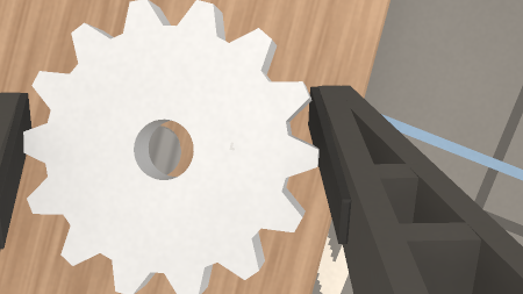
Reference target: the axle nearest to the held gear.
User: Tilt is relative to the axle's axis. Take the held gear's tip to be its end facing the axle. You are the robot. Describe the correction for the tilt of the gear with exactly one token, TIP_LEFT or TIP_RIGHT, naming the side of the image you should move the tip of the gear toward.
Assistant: TIP_LEFT
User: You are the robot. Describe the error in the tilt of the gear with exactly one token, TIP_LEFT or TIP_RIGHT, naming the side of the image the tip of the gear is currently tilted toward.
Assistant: TIP_RIGHT
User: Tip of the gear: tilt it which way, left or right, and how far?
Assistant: 10° to the left
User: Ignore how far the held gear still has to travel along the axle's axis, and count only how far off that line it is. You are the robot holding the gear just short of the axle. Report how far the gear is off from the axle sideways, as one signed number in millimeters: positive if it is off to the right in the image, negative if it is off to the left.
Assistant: +2.6 mm
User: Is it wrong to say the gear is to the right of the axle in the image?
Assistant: No
